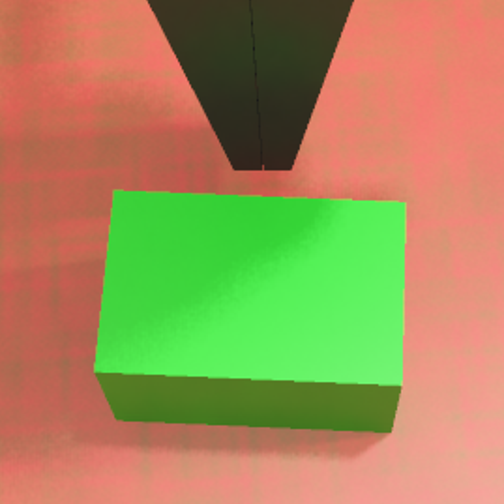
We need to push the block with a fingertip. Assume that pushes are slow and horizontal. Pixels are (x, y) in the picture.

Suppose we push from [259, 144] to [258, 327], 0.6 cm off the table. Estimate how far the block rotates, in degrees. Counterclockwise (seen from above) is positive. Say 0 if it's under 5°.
0

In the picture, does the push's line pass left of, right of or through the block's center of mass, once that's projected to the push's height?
Through it

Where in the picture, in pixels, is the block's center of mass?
[256, 314]

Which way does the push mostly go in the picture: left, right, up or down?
down
